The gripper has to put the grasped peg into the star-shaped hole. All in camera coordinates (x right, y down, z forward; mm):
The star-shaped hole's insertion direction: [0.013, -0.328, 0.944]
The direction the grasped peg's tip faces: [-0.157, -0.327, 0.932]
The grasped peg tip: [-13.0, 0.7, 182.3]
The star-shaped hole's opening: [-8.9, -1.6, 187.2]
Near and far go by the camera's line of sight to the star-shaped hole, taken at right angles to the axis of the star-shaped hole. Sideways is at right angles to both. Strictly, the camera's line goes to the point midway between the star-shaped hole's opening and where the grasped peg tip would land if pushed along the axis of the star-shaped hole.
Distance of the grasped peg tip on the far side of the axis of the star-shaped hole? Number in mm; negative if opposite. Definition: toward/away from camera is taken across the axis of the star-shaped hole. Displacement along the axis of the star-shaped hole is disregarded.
1.4
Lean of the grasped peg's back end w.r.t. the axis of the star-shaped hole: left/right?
Right
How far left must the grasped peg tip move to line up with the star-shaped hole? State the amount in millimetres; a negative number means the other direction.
-3.8
